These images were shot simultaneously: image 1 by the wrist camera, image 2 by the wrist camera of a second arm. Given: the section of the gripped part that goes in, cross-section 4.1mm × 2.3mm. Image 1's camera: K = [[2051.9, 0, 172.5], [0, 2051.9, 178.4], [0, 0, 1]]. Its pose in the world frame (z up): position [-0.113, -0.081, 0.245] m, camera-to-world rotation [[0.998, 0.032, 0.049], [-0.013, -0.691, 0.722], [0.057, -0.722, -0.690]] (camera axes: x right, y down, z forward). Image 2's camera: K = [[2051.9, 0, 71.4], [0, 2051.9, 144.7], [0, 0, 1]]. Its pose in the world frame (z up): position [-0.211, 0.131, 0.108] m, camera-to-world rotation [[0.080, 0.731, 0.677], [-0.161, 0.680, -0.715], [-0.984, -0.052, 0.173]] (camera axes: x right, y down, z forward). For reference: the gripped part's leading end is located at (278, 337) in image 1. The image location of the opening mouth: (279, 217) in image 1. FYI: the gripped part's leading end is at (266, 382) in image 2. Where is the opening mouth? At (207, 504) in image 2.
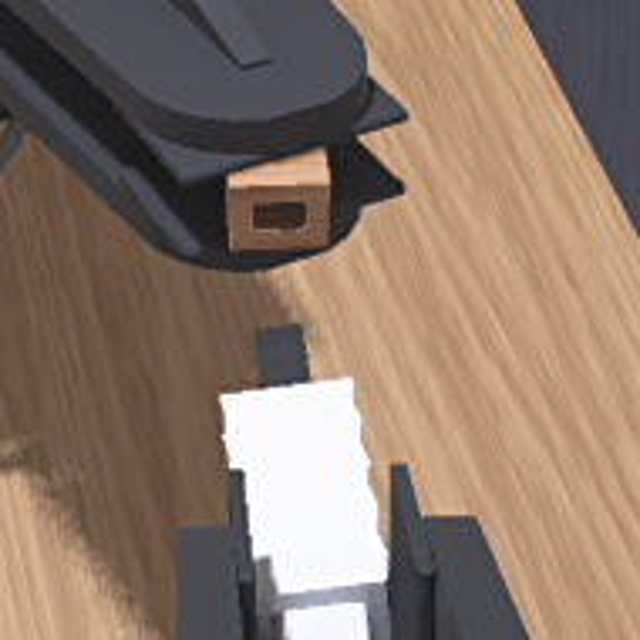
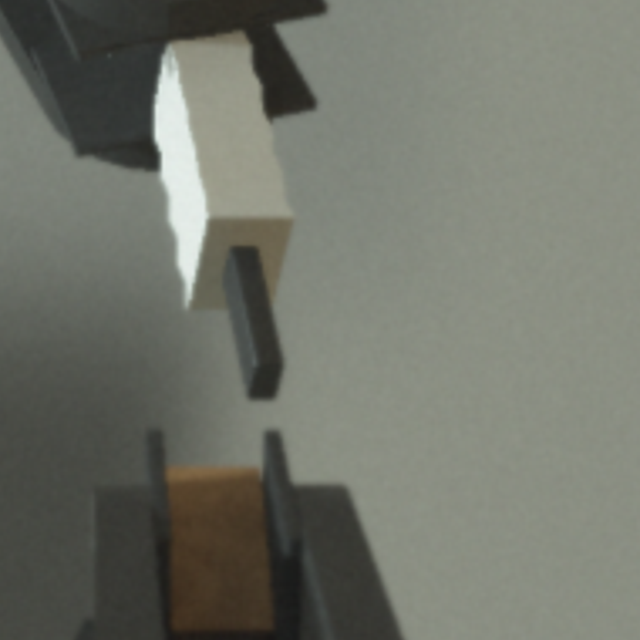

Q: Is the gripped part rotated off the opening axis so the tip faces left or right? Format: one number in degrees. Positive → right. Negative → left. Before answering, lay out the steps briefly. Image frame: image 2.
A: Tip at (266, 382)
30 mm back along its center line: (206, 113)
If it were straight, that would be at (241, 108)
The difference has a component of 34.8 px left
At about 11.96 px/mm, that's 34.8 / 11.96 = 2.9 mm
Its tail end leans asin(2.9 / 30) = 6° that way, so its tip points right
Final answer: +6
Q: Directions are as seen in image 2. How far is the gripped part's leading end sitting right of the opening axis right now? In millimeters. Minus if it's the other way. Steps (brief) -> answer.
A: Tip at (266, 382), opening at (207, 504)
Gap along the axis ≈ 10.5 mm
Pushed straight in, it lands at (276, 498)
Its miss has a component of 69.1 px right
Scale that way ≈ 14.44 px/mm
Offset = 69.1 / 14.44 = 4.8 mm
Final answer: +4.8
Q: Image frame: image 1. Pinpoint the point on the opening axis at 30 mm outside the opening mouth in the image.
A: (305, 453)
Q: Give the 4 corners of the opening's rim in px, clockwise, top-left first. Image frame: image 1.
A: (251, 204), (307, 202), (306, 229), (251, 231)
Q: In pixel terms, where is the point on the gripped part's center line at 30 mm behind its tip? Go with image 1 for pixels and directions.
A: (312, 572)
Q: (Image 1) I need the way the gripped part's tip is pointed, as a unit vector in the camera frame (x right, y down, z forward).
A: [-0.03, -0.48, 0.87]
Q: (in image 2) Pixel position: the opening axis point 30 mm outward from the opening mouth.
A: (189, 202)
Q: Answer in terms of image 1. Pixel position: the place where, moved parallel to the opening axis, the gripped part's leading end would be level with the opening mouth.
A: (271, 261)
